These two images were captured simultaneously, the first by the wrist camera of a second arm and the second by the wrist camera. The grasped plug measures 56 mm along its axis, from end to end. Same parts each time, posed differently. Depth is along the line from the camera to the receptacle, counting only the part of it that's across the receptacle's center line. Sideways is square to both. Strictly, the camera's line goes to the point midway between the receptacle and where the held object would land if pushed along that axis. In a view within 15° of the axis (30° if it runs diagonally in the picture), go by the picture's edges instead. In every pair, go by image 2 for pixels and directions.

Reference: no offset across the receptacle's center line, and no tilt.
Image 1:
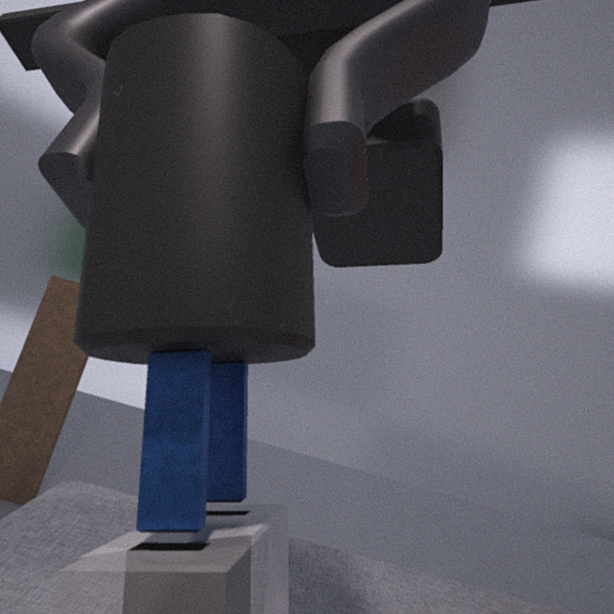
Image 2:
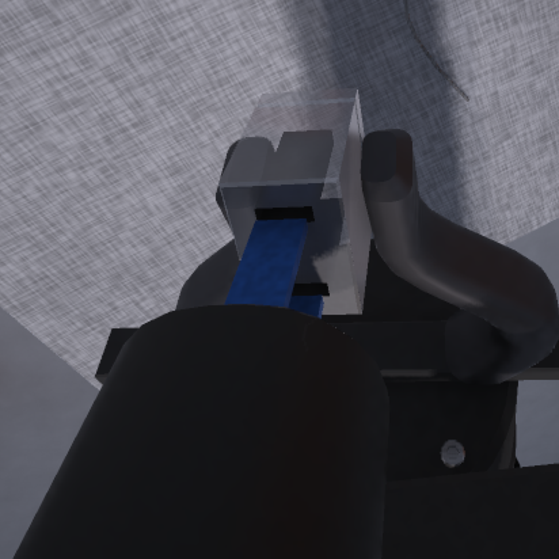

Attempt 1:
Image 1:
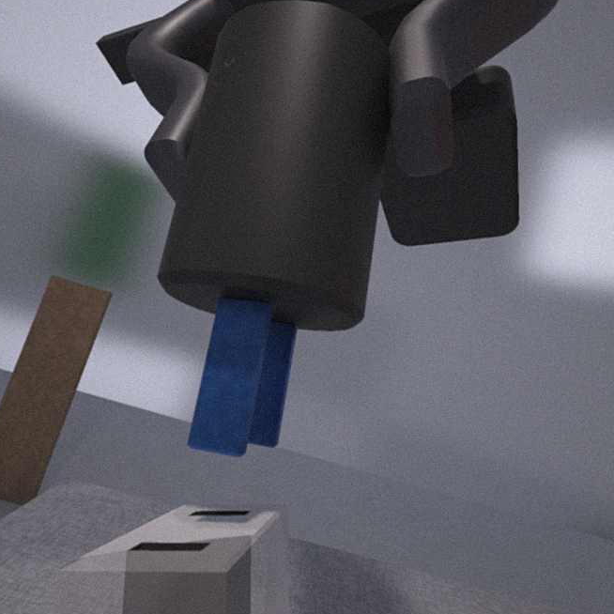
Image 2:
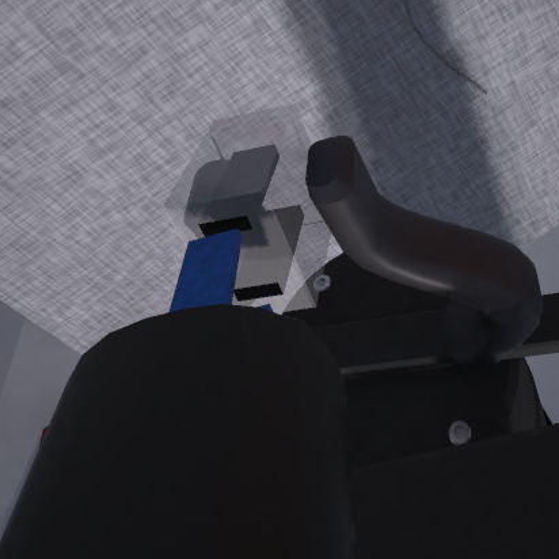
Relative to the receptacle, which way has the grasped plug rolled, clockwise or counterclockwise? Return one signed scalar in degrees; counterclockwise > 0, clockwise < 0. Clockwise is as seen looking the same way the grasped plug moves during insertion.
-2
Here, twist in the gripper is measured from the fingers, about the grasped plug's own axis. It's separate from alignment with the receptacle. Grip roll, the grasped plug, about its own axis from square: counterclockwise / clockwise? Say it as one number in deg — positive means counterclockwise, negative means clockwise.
7
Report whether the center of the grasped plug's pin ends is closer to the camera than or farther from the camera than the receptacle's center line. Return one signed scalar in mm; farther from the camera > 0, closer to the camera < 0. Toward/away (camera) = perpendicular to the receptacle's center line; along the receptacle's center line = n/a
-5.2
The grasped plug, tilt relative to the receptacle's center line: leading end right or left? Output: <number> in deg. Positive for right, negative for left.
-8
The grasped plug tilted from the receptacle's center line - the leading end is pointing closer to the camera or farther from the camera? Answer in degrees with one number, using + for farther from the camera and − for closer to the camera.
7
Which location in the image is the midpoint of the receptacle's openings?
(242,260)
